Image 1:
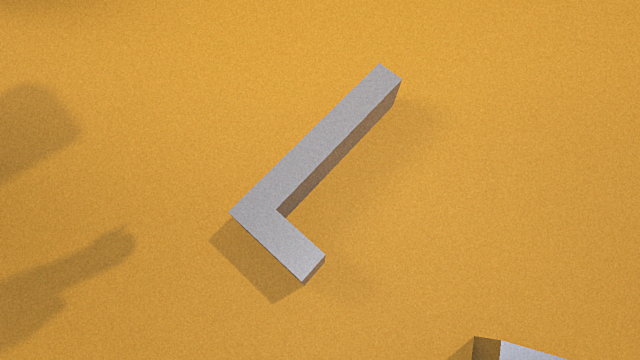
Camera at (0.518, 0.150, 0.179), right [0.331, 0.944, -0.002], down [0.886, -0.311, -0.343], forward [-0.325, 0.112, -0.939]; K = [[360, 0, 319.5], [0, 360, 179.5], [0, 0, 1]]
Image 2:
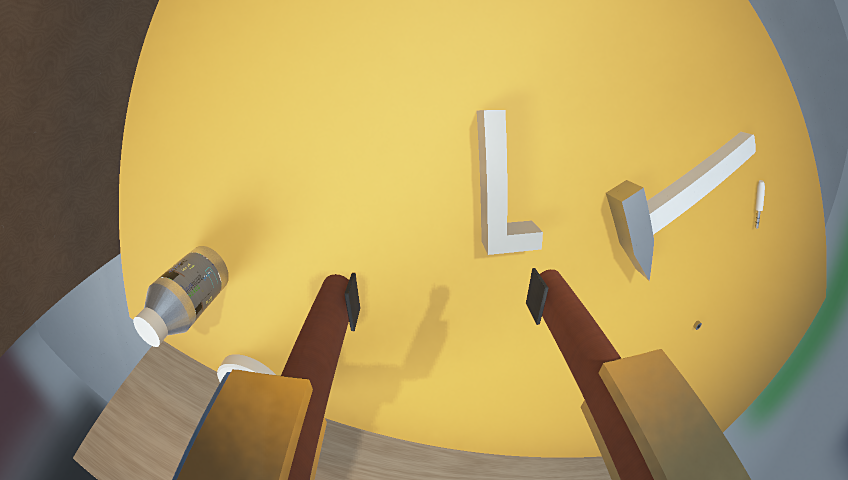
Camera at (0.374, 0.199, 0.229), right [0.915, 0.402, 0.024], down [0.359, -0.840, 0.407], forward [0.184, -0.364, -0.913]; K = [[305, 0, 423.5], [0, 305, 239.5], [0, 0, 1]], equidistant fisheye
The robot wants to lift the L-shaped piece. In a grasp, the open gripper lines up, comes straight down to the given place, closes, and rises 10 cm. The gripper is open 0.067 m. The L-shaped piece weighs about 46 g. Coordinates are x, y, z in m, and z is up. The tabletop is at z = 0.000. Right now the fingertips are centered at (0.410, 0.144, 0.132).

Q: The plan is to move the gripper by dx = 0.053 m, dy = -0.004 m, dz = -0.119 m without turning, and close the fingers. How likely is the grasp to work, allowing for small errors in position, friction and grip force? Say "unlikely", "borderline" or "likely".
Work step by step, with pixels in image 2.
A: Open fingertips: (448, 230) and (530, 229)
Their height above the table: 0.013 m
Way in: a finger hits the L-shaped piece at (535, 245).
Answer: unlikely
